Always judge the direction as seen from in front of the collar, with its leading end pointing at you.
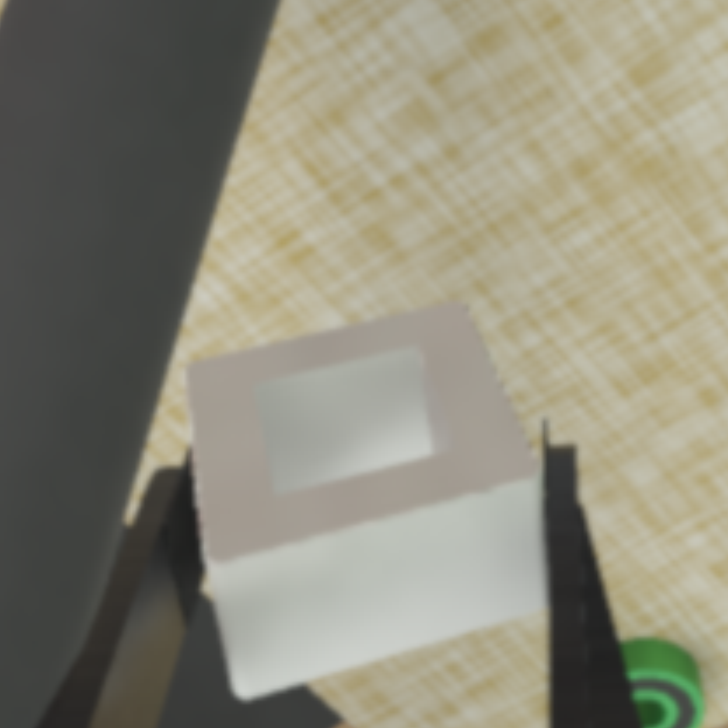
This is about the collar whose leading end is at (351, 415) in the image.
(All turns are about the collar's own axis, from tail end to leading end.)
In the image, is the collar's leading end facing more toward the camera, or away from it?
Toward
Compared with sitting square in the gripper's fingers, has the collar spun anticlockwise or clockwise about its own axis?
Anticlockwise
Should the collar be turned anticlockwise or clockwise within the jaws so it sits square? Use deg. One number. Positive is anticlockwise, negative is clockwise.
-17.2
